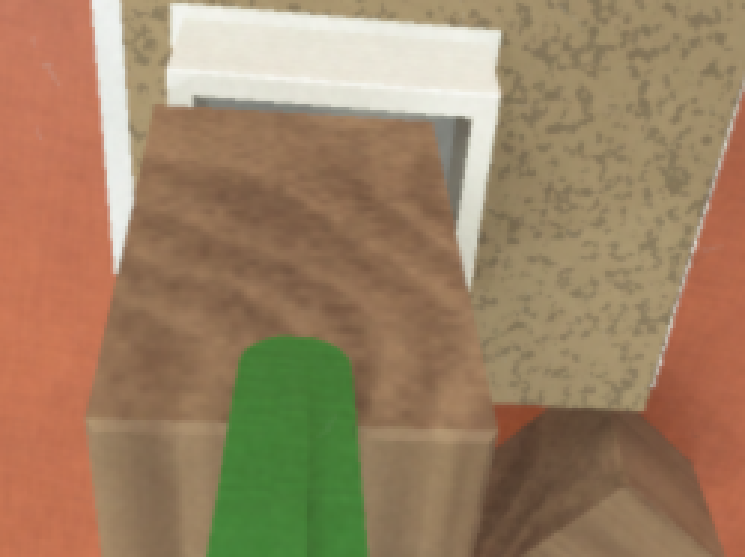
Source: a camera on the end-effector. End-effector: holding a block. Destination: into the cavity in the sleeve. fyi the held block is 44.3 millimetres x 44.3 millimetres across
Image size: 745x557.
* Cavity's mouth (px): (326, 232)
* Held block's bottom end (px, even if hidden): (291, 233)
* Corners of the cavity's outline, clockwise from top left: (192, 95), (472, 117), (439, 347), (199, 333)
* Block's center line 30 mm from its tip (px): (290, 331)
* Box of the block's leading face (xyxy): [161, 108, 425, 339]
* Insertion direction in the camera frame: [-0.03, -0.67, 0.75]
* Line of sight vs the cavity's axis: 28.8°
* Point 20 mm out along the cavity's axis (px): (325, 293)
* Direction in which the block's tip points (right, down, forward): [-0.07, -0.67, 0.74]
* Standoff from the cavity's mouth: 1.1 mm
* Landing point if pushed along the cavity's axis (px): (291, 230)
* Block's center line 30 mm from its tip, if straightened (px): (283, 330)
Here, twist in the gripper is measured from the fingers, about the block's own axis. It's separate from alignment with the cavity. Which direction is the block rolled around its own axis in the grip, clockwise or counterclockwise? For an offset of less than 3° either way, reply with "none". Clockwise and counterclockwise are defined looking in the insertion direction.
none
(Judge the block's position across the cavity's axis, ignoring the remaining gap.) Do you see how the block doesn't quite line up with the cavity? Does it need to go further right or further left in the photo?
It needs to go further right.
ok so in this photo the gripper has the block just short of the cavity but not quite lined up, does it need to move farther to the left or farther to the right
farther to the right
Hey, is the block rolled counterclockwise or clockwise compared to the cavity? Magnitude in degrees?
0.0°
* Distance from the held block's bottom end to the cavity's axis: 6.2 mm
